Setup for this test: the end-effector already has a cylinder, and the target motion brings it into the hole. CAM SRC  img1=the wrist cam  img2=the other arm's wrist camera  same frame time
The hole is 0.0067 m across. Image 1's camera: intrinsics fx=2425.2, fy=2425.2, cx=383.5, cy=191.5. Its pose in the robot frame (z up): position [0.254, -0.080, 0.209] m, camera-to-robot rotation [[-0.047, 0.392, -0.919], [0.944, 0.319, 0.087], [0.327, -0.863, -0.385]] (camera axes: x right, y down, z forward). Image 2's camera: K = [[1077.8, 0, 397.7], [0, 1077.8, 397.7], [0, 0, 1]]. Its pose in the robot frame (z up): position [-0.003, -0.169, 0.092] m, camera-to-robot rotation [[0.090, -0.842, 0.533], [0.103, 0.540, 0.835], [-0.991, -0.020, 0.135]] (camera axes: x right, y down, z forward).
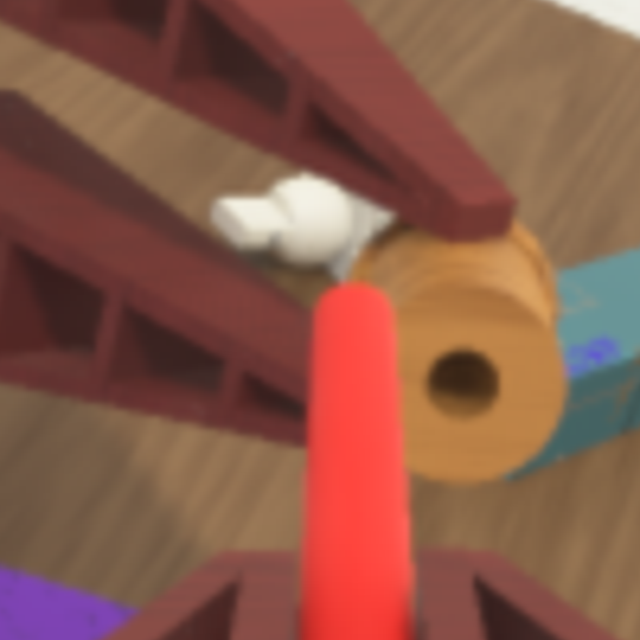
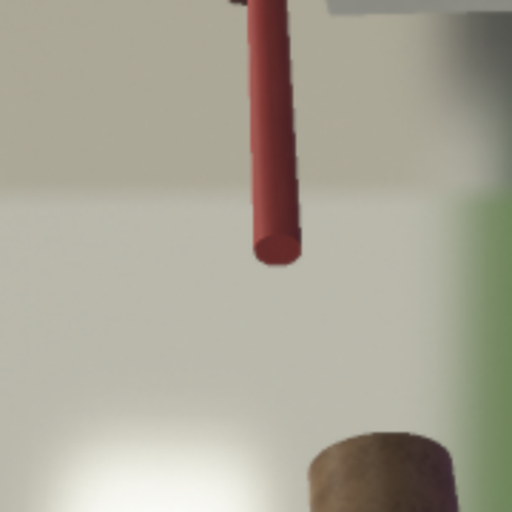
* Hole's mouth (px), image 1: x=462, y=384
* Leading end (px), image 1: x=353, y=323
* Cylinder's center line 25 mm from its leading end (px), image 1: x=354, y=427
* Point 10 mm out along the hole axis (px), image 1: x=468, y=420
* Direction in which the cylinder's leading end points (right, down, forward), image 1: [-0.02, -0.23, 0.97]
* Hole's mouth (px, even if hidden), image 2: x=380, y=470
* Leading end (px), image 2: x=277, y=250
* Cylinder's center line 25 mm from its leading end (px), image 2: x=272, y=119
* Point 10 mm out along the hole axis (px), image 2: x=373, y=404
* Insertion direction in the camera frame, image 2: [0.10, 0.83, -0.55]
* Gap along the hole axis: 27 mm
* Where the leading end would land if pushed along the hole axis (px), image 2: x=285, y=424
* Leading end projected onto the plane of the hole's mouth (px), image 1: x=352, y=237
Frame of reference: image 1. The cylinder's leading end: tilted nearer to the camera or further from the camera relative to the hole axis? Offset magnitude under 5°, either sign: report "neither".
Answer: neither
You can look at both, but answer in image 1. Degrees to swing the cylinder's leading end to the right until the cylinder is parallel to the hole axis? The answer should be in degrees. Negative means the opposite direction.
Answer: 0
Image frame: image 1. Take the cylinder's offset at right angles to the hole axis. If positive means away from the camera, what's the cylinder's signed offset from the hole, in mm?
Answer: -14 mm
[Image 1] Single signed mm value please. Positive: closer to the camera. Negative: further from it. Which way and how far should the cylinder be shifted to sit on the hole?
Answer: -14
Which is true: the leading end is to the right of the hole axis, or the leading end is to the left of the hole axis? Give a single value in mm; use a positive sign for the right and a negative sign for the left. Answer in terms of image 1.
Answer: -9
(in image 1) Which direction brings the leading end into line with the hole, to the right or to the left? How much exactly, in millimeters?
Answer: 9 mm right
